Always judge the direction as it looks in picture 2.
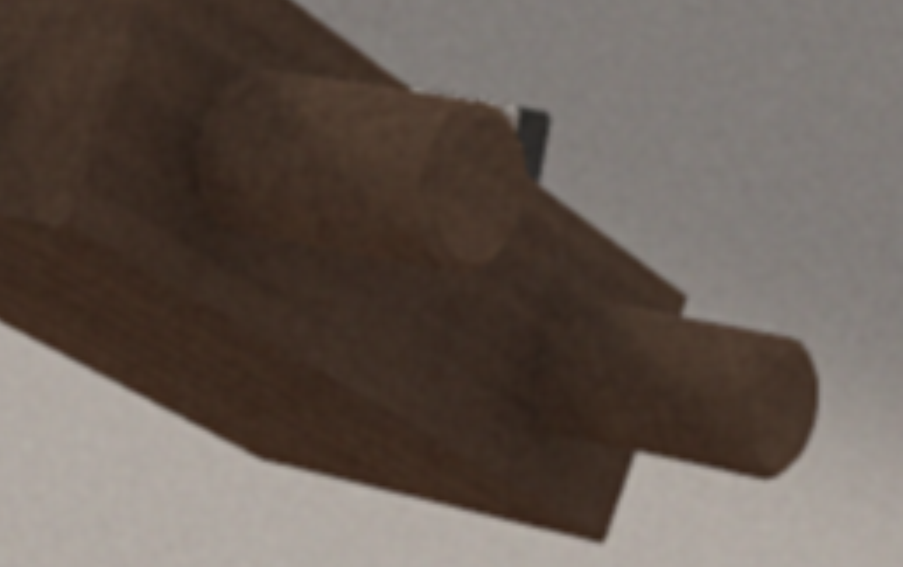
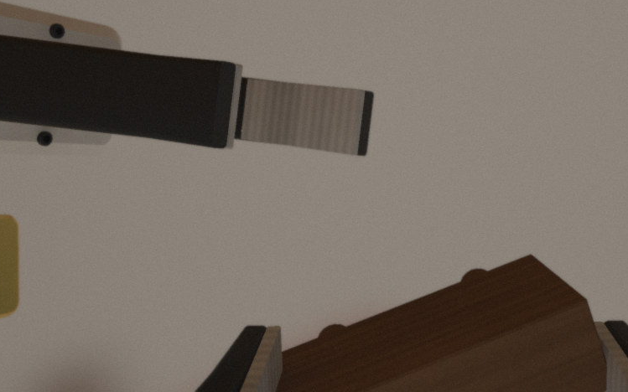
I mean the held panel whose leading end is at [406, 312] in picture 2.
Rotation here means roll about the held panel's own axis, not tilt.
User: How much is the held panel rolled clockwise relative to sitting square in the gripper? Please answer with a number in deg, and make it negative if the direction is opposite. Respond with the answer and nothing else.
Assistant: -18
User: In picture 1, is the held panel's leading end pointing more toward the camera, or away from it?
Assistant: toward
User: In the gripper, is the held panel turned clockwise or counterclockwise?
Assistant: counterclockwise
